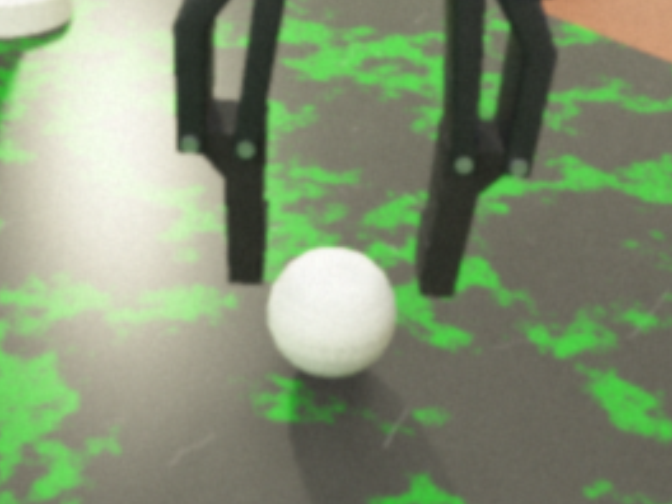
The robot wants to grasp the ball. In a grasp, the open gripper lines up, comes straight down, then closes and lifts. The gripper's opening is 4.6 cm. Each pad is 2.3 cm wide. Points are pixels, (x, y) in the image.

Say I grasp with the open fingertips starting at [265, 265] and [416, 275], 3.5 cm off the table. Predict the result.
It slips out of the fingers as they lift.
